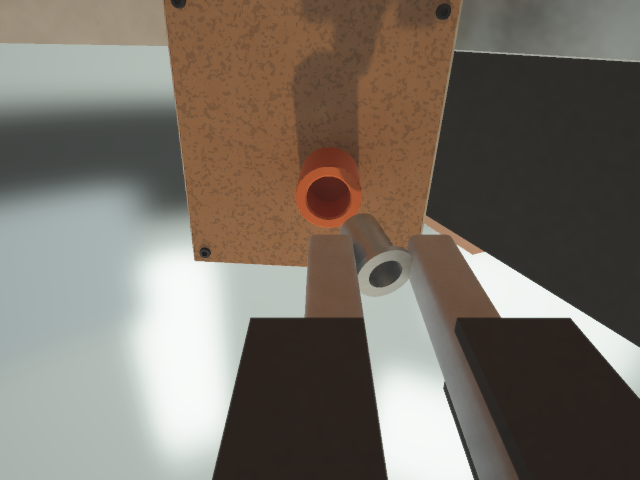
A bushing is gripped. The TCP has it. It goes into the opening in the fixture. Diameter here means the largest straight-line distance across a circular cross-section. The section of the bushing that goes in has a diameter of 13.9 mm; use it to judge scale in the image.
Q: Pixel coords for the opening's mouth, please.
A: (328, 198)
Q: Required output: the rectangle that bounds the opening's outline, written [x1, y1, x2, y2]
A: [306, 177, 350, 218]
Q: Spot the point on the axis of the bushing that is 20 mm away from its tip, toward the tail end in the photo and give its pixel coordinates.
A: (382, 268)
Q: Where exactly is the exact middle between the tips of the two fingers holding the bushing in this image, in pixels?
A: (379, 253)
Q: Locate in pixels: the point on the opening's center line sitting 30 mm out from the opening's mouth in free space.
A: (326, 235)
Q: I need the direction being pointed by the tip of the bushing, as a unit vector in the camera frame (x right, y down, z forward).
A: [-0.29, -0.61, 0.73]
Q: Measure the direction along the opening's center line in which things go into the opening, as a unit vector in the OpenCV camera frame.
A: [0.04, -0.47, 0.88]
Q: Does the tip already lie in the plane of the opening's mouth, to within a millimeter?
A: No
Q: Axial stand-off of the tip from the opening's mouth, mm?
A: 12.7 mm
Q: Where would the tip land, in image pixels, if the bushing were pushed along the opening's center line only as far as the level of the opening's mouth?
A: (356, 214)
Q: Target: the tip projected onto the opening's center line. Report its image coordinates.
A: (327, 212)
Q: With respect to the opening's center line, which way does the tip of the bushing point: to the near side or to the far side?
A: Near side
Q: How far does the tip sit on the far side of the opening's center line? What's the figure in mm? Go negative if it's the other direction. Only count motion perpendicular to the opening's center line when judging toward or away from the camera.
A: 7.1
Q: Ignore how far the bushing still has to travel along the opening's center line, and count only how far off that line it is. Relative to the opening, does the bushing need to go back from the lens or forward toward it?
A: Forward toward the lens, 7.1 mm.
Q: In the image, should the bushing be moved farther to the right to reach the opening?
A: No
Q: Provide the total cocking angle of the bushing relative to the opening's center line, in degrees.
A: 22.5 degrees
